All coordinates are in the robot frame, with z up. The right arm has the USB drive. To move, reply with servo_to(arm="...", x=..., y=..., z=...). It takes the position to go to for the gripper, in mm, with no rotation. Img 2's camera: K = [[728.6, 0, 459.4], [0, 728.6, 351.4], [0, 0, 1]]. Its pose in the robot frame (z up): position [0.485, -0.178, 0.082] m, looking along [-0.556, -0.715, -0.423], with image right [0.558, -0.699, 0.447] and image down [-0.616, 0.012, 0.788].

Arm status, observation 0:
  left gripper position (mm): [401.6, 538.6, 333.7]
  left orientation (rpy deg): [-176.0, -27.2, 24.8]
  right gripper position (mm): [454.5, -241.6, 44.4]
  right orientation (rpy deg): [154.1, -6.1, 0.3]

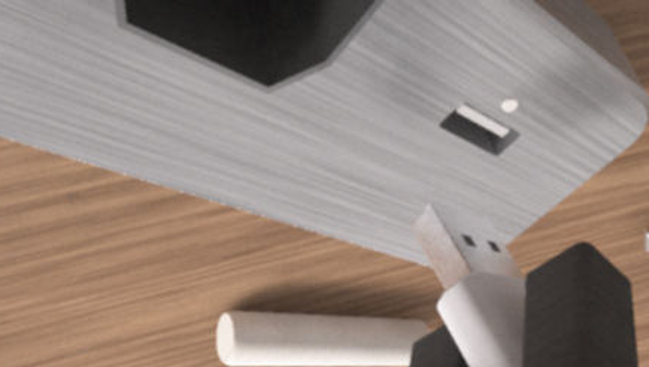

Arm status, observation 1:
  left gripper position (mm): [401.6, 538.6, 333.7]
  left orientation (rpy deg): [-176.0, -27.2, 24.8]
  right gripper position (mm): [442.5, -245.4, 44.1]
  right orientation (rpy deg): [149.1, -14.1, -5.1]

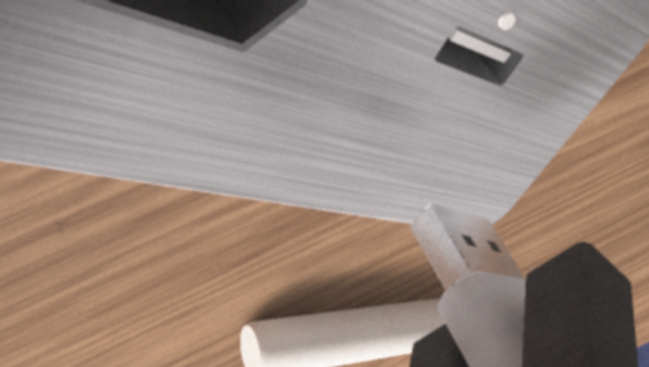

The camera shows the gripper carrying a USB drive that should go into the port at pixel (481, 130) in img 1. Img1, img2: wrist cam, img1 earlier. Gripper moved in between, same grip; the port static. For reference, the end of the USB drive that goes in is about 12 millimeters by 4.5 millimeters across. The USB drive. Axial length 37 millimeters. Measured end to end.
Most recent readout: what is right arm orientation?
[149.1, -14.1, -5.1]

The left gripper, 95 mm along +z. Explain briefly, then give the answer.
Now at [401.6, 538.6, 333.7]
Move by [0.0, 0.0, 95.0]
x: 401.6 + 0.0 = 401.6
y: 538.6 + 0.0 = 538.6
z: 333.7 + 95.0 = 428.7
Answer: servo_to(arm="left", x=401.6, y=538.6, z=428.7)
